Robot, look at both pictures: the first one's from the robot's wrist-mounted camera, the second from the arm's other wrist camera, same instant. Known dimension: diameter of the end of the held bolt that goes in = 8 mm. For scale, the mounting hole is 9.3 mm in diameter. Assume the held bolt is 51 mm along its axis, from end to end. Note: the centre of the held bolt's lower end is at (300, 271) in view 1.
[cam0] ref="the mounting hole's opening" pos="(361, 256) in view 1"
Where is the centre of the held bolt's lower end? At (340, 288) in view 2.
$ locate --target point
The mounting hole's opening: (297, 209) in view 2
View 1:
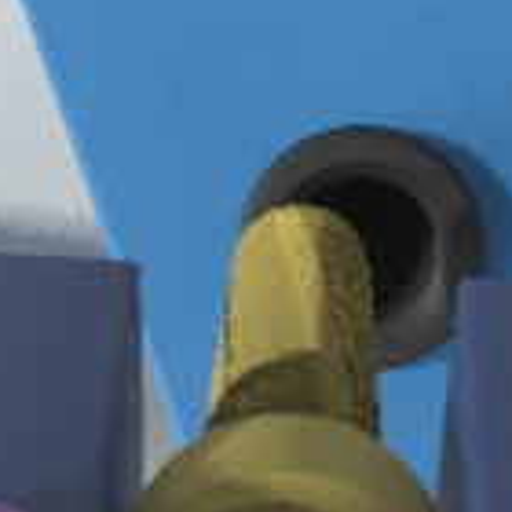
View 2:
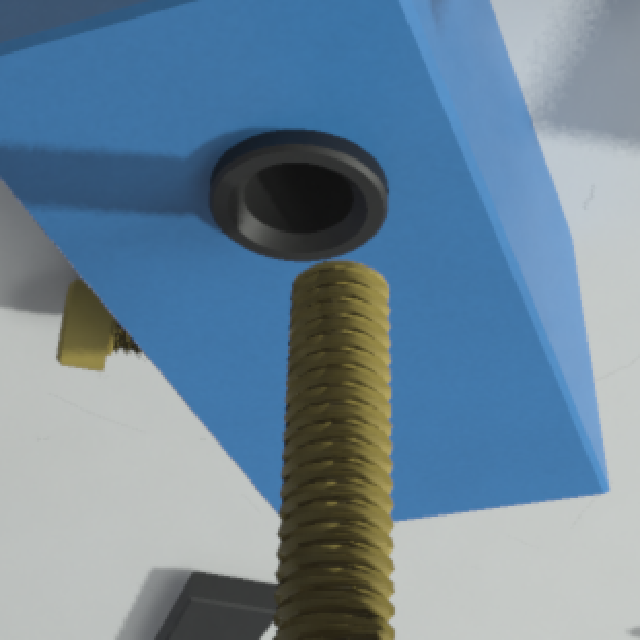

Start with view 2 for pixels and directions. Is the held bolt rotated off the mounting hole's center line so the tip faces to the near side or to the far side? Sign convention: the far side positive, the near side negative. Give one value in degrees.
0
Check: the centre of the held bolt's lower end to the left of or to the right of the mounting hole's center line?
Right
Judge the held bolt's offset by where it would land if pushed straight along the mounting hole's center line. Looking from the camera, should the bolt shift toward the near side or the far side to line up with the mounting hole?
Near side
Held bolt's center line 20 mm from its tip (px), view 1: (295, 376)
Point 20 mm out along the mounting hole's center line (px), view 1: (367, 352)
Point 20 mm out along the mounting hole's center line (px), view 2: (286, 421)
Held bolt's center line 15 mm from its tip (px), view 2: (336, 459)
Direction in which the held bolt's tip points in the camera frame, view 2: [0.05, -0.73, 0.68]
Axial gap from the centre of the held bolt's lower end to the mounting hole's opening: 7 mm
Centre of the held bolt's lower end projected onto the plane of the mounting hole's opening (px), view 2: (341, 216)
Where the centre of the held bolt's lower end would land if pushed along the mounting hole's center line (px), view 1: (302, 240)
